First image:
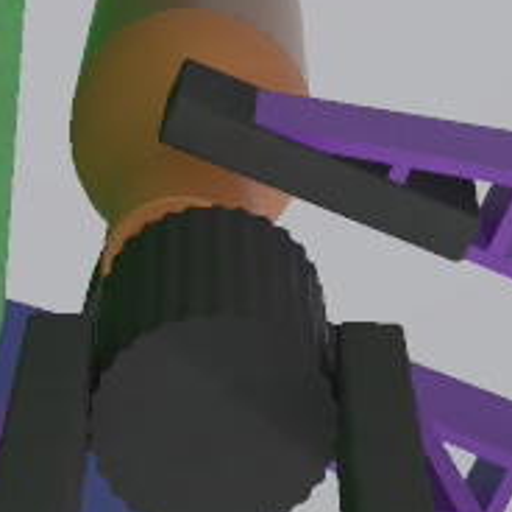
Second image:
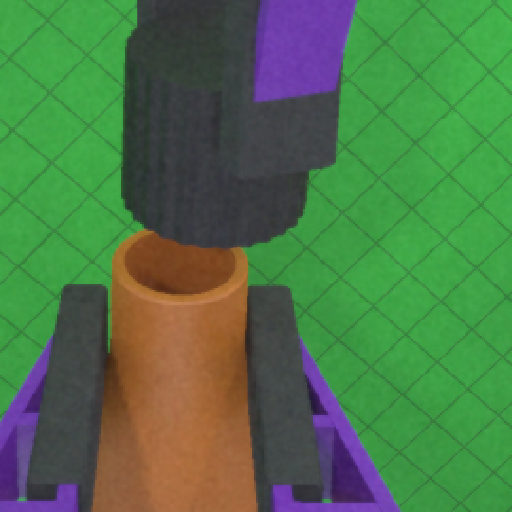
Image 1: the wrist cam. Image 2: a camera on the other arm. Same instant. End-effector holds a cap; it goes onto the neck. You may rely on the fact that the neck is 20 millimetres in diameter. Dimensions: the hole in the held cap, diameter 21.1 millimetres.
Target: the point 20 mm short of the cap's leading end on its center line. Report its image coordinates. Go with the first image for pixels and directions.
(213, 412)

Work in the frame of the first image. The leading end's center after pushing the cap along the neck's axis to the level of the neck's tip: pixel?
(213, 249)

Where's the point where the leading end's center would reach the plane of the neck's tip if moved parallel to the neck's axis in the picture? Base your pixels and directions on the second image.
(210, 271)

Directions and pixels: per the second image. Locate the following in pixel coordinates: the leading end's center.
(213, 194)

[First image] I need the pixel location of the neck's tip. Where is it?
(181, 271)

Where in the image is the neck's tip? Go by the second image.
(180, 260)

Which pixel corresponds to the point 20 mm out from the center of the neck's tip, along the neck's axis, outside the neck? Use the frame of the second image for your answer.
(184, 137)

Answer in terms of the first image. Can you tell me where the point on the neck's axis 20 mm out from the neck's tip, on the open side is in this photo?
(175, 366)

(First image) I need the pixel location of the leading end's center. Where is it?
(211, 306)

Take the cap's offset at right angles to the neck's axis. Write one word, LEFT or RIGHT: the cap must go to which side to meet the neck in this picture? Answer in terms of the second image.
LEFT

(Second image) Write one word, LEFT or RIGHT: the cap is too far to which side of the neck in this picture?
RIGHT

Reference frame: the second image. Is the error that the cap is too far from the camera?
No

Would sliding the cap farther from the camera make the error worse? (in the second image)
No

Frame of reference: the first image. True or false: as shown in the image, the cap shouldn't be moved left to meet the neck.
False

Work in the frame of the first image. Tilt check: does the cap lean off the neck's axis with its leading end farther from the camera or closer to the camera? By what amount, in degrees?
0°
